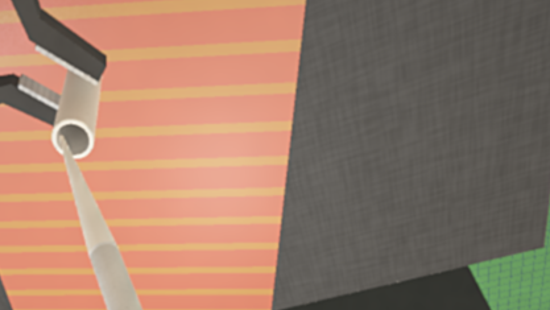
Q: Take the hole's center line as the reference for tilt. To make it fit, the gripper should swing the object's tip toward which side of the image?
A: Right

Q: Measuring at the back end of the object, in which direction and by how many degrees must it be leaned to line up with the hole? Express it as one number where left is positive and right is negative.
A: +18.0°

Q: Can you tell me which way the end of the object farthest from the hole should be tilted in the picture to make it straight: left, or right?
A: Left

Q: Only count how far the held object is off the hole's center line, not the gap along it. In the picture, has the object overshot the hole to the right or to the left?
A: It has overshot to the left.

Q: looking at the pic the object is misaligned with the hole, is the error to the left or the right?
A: to the left

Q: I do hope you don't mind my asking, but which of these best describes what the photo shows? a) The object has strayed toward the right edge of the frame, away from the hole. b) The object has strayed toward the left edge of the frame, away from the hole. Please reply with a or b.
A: b

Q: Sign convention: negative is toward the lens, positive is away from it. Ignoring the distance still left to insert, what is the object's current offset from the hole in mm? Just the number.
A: -12

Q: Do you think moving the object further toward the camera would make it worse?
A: Yes

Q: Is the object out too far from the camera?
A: No
